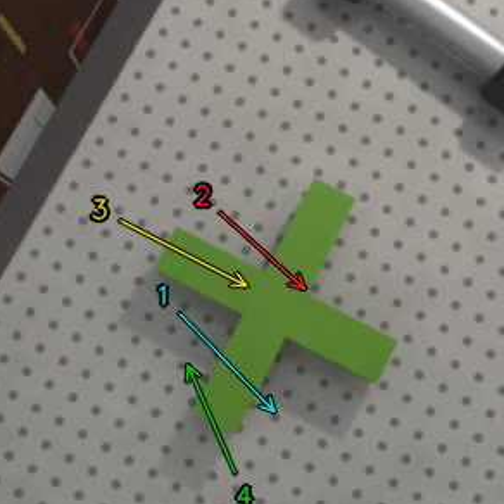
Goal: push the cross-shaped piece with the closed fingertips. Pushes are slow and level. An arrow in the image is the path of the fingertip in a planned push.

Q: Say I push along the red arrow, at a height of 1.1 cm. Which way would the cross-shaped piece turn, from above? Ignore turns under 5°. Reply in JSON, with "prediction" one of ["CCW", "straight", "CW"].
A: {"prediction": "CW"}
